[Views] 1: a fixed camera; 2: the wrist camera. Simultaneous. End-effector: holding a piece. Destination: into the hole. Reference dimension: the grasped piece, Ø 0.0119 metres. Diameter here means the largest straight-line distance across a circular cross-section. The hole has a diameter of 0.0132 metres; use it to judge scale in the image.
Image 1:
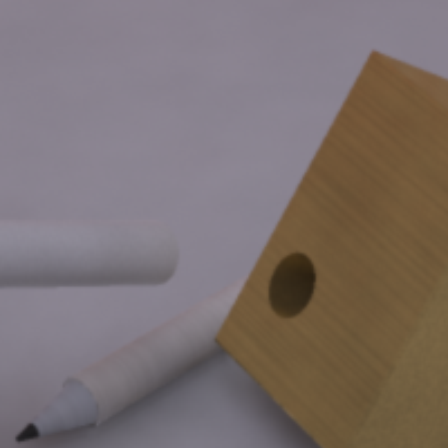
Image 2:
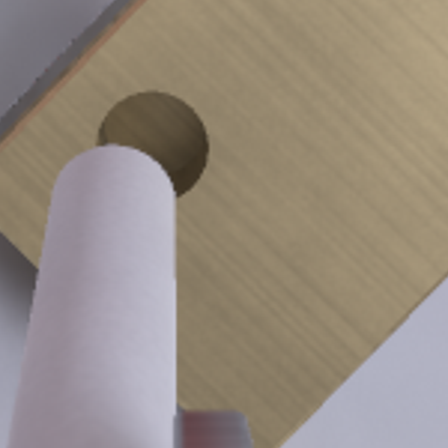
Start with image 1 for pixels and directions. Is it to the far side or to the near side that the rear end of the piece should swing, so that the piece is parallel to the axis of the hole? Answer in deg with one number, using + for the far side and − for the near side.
6

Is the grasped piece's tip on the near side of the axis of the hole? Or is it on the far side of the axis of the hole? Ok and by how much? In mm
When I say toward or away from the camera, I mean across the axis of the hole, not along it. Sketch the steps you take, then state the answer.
Tip at [156, 253], hole at [291, 285]
Gap along the axis ≈ 31.6 mm
Pushed straight in, it lands at [281, 289]
Its miss has a component of 9.1 px to the far side
Scale that way ≈ 3.36 px/mm
Offset = 9.1 / 3.36 = 2.7 mm
Final answer: 2.7 mm to the far side

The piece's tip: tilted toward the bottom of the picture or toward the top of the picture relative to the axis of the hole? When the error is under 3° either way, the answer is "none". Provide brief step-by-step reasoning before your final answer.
Tip at [156, 253]
30 mm back along its center line: [31, 254]
If it were straight, that would be at [27, 215]
The difference has a component of 36.1 px toward the bottom of the picture
At about 5.63 px/mm, that's 36.1 / 5.63 = 6.4 mm
Its rear end leans asin(6.4 / 30) = 12° that way, so its tip points toward the top of the picture
Final answer: Up
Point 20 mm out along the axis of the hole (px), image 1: [214, 262]
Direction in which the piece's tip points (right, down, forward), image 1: [0.61, -0.01, 0.79]
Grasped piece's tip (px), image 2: [113, 202]
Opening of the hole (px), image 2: [152, 147]
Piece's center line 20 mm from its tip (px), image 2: [104, 307]
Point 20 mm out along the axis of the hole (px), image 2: [147, 179]
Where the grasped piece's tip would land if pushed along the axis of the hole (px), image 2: [126, 147]
